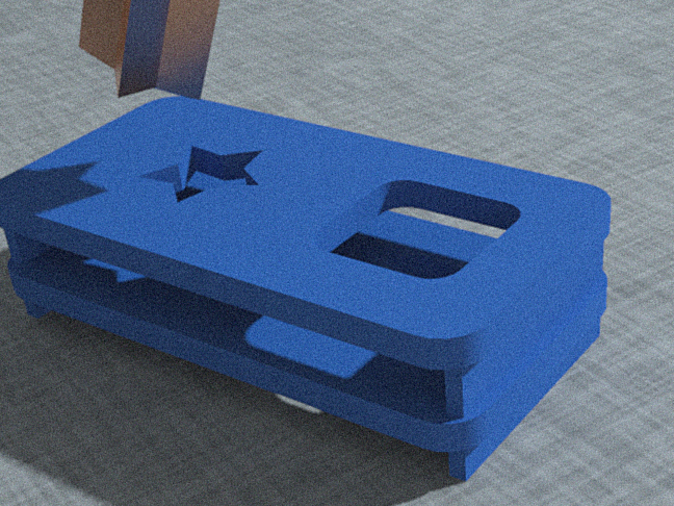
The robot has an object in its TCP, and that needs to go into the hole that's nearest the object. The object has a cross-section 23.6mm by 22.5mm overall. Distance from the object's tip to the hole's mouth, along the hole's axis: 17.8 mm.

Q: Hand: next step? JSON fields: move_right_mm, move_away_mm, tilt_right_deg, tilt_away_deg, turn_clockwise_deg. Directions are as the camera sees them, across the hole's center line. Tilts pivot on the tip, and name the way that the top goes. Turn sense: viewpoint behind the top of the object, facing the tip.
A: {"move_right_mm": 7.1, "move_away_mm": -8.1, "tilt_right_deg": -16, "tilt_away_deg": 18, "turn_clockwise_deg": 0}
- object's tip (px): [147, 68]
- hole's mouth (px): [206, 171]
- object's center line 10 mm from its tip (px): [155, 21]
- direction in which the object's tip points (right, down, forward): [-0.26, 0.63, 0.73]
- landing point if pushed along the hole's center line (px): [165, 159]
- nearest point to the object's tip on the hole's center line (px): [190, 78]
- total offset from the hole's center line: 10.7 mm
